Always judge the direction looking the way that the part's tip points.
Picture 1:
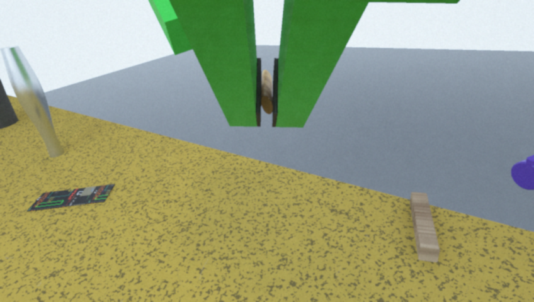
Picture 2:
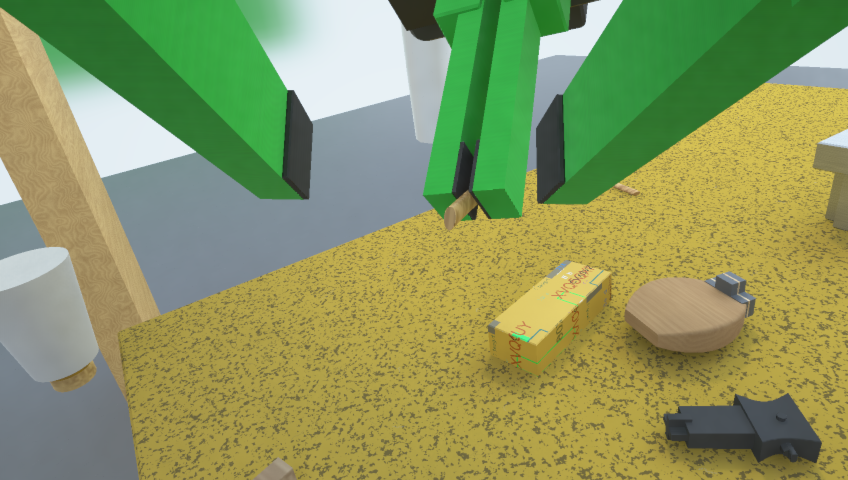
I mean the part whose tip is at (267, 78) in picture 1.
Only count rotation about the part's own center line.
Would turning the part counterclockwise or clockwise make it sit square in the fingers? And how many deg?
18° clockwise

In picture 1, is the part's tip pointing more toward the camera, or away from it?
Away

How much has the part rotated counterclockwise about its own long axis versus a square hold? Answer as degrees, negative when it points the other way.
18
